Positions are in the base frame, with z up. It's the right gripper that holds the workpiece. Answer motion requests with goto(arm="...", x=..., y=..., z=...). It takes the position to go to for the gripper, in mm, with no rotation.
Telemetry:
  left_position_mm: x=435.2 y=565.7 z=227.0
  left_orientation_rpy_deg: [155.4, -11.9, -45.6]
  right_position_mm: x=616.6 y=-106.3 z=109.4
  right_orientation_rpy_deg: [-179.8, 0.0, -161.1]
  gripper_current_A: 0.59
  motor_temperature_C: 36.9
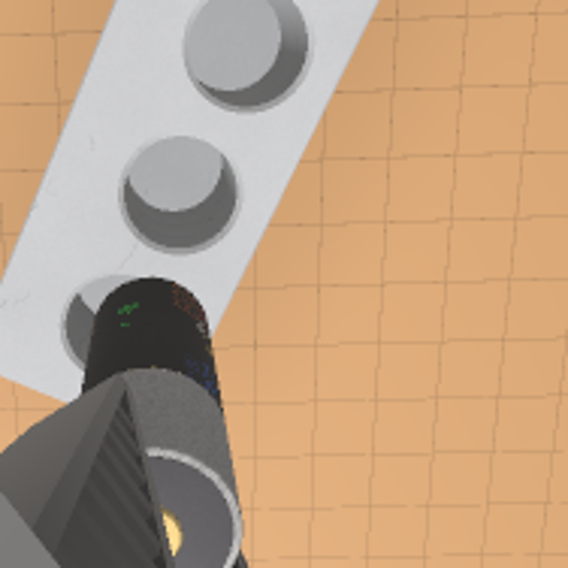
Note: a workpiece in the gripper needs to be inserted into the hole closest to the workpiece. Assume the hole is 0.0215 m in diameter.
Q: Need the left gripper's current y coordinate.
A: 565.7
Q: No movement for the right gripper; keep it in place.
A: goto(arm="right", x=616.6, y=-106.3, z=109.4)
